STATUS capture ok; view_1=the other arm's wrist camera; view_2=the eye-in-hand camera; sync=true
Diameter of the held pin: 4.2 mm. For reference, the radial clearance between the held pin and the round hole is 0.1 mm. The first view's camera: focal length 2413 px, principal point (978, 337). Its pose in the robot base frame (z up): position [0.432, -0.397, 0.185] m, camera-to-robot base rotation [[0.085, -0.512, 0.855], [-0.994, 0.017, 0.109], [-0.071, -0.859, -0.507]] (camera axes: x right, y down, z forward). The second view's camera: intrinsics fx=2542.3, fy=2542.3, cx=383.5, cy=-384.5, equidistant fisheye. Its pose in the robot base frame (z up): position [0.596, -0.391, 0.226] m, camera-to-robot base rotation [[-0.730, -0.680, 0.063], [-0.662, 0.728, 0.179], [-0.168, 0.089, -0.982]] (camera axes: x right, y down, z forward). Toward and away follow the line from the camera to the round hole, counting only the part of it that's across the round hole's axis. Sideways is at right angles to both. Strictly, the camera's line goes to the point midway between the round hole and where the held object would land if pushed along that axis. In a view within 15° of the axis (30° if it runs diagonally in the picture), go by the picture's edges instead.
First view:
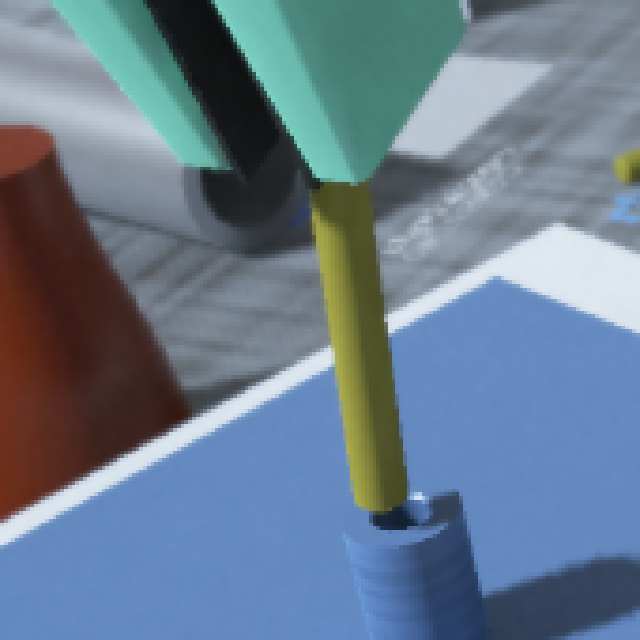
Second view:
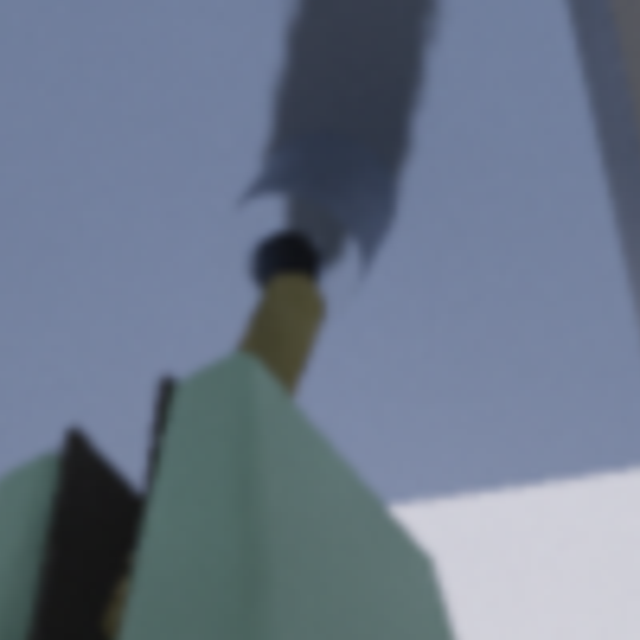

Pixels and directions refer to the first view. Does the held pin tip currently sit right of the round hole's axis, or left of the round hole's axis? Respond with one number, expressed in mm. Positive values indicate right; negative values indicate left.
-1
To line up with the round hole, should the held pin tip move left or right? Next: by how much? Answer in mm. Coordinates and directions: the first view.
right, 1 mm
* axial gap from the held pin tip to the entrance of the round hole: 2 mm
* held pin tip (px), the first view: (382, 500)
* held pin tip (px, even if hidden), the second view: (293, 304)
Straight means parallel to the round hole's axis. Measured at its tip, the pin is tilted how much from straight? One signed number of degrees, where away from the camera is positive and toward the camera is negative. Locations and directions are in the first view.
+3°
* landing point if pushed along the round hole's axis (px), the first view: (388, 526)
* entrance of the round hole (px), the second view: (286, 265)
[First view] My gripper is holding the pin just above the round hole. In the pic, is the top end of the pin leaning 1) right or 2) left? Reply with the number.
1
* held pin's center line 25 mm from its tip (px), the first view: (343, 217)
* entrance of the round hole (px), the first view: (402, 512)
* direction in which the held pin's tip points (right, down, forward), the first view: [-0.02, 0.85, 0.53]
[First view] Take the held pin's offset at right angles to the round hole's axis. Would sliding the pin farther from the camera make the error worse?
No
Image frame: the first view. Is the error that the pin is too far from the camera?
No
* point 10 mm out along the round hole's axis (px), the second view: (250, 322)
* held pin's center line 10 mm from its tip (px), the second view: (271, 356)
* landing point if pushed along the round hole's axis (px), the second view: (301, 291)
